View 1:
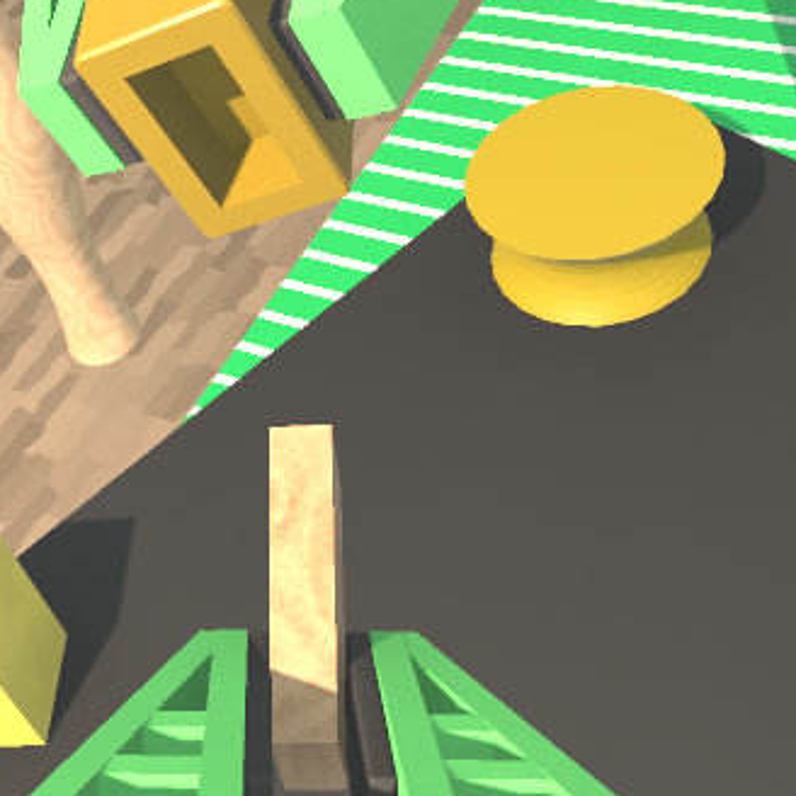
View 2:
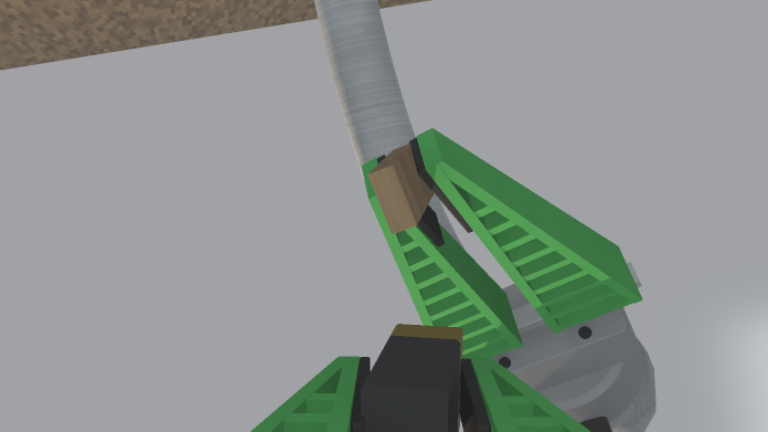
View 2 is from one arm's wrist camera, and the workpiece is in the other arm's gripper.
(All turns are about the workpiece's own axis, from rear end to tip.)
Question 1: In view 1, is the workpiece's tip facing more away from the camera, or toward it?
away

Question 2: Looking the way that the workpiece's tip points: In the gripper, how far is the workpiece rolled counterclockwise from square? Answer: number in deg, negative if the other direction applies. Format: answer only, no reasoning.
+7
